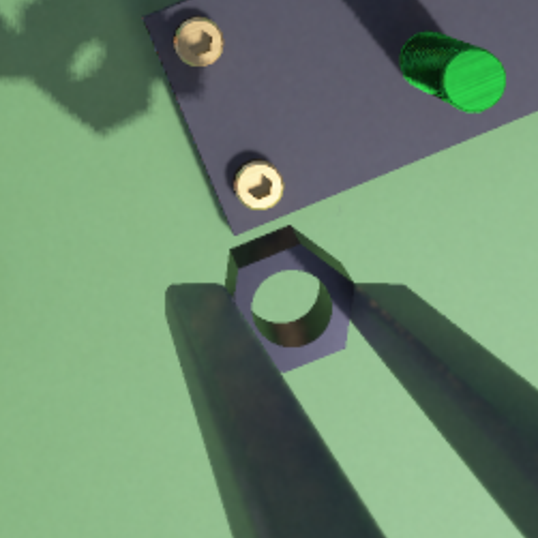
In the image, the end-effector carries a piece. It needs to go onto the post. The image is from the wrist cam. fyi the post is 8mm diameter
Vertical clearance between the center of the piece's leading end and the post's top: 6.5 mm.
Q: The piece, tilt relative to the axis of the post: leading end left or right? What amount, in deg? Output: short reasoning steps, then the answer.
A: Leading end at (280, 285)
10 mm back along its center line: (297, 320)
If it were straight, that would be at (299, 315)
The difference has a component of 2.1 px left
At about 9.32 px/mm, that's 2.1 / 9.32 = 0.2 mm
Its tail end leans asin(0.2 / 10) = 1° that way, so its leading end points right
=> right, 1 deg
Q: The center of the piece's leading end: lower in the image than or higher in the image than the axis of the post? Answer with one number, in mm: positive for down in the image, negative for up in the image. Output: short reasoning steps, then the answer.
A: Leading end at (280, 285), post at (474, 80)
Gap along the axis ≈ 6.5 mm
Pushed straight on, it lands at (269, 268)
Its miss has a component of 188.9 px down in the image
Scale that way ≈ 8.3 px/mm
Offset = 188.9 / 8.3 = 22.8 mm
=> 22.8
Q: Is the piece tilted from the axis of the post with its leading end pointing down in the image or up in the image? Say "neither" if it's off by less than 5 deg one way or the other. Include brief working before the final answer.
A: Leading end at (280, 285)
10 mm back along its center line: (297, 320)
If it were straight, that would be at (299, 315)
The difference has a component of 5.8 px down in the image
At about 9.23 px/mm, that's 5.8 / 9.23 = 0.6 mm
Its tail end leans asin(0.6 / 10) = 3° that way, so its leading end points up in the image
=> neither
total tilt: 4 deg
